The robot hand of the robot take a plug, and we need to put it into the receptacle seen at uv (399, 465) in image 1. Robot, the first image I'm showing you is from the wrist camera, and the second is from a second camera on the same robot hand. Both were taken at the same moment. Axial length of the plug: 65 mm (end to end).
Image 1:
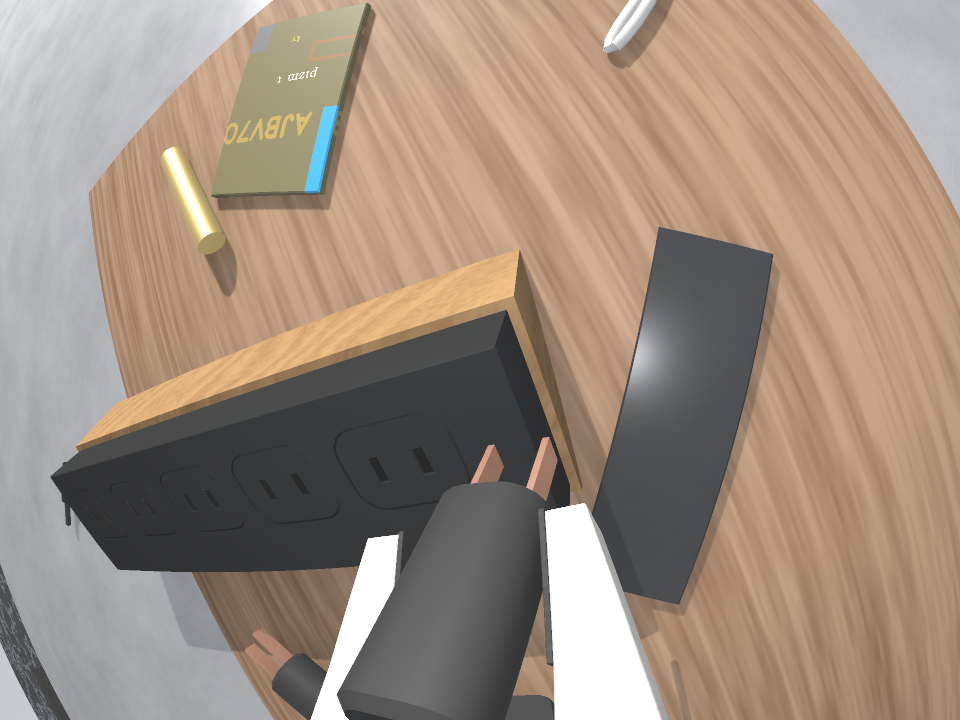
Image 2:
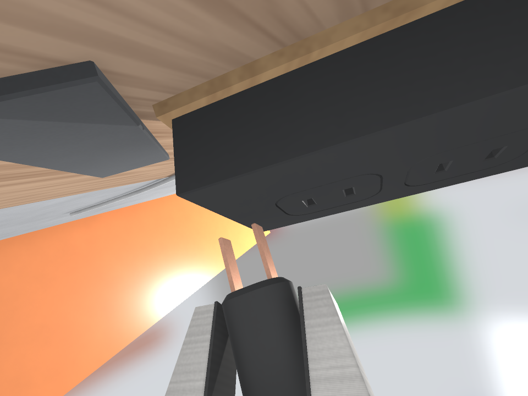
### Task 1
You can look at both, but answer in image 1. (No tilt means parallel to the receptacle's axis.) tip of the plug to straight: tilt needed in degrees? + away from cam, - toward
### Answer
+6°

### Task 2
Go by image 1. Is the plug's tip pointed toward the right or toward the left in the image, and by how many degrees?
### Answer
Toward the right, 6°

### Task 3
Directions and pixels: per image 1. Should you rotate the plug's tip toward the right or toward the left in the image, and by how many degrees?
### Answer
Toward the left, 6°

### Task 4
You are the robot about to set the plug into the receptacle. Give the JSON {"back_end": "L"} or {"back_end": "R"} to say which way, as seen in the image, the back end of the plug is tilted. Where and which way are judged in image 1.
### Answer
{"back_end": "L"}

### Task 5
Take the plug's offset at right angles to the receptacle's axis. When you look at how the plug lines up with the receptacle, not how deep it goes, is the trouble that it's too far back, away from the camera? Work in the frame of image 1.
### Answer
No

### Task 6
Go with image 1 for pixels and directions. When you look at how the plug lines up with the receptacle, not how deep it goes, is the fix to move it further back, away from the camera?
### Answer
Yes

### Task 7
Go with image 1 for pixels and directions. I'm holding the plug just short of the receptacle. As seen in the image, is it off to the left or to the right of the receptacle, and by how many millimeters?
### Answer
To the right, 25.8 mm

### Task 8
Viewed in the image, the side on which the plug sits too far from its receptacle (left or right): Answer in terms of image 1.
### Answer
Right

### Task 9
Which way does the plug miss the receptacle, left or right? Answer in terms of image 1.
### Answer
right
